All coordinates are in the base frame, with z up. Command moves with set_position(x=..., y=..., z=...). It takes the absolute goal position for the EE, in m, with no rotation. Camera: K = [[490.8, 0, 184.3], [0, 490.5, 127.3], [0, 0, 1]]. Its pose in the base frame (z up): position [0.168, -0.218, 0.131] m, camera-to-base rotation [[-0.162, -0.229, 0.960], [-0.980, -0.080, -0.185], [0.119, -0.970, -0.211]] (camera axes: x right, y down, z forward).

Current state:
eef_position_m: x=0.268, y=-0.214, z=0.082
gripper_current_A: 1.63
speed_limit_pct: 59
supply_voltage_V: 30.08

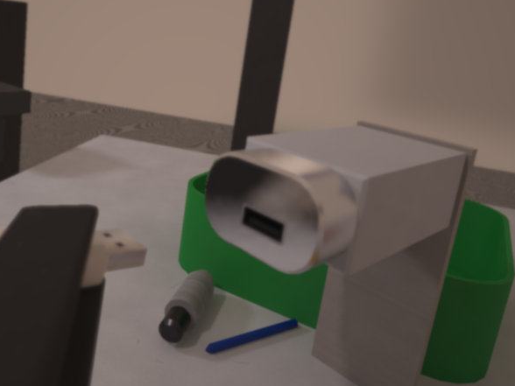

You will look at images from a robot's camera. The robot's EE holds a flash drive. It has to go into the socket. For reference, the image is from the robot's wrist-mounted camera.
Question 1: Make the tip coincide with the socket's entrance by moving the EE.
set_position(x=0.266, y=-0.245, z=0.090)
